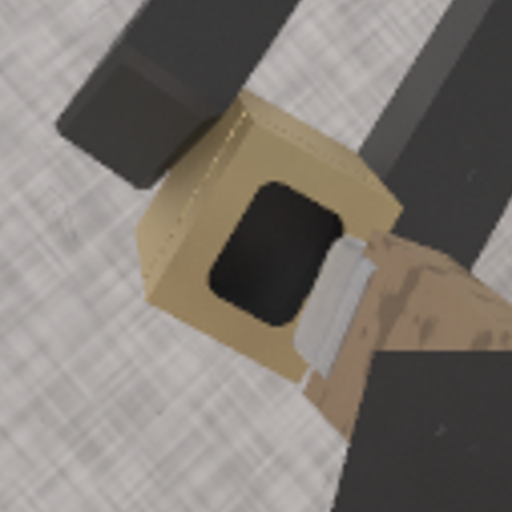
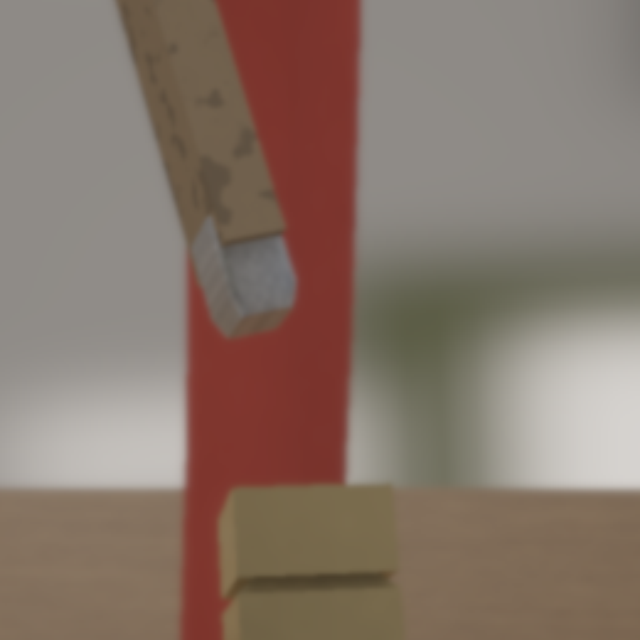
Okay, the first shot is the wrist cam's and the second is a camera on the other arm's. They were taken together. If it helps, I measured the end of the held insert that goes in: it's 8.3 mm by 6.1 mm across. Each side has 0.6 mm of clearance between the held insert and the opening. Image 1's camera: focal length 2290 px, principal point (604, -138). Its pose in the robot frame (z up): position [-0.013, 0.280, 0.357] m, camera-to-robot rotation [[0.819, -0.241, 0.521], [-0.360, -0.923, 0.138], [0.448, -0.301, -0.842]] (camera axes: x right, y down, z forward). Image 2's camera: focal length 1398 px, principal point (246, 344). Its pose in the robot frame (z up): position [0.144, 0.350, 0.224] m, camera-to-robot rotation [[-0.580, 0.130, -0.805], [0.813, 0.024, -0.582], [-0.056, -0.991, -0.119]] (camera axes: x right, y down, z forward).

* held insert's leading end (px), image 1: (344, 296)
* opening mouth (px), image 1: (276, 254)
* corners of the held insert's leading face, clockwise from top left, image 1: (333, 241), (394, 262), (356, 350), (294, 330)
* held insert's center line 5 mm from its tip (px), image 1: (369, 318)
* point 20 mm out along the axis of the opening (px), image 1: (303, 310)
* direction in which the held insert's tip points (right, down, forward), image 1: [-0.42, -0.12, 0.90]
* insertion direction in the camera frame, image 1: [-0.23, -0.02, 0.97]
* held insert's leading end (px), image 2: (259, 322)
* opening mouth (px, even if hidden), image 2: (300, 502)
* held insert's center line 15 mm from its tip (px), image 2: (212, 166)
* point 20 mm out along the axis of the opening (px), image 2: (286, 279)
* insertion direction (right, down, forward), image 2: [0.05, 0.96, -0.29]
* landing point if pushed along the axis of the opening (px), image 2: (269, 500)
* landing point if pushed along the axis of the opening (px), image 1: (320, 254)
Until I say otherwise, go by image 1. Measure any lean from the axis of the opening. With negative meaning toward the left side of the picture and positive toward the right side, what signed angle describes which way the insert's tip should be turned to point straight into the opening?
+12°
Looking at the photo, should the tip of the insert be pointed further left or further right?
It should be pointed further right.
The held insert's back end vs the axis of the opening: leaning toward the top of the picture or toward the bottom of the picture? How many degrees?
6 degrees down
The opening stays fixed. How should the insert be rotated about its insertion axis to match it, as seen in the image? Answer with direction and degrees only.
clockwise 8 degrees
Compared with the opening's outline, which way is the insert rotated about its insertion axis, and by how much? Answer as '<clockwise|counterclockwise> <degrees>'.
counterclockwise 8
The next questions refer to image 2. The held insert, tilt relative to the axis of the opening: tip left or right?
right
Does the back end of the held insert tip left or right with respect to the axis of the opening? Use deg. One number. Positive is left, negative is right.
13
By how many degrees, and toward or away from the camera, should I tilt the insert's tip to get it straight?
3 degrees, toward the camera.
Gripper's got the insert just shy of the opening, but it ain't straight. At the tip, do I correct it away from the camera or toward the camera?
Toward
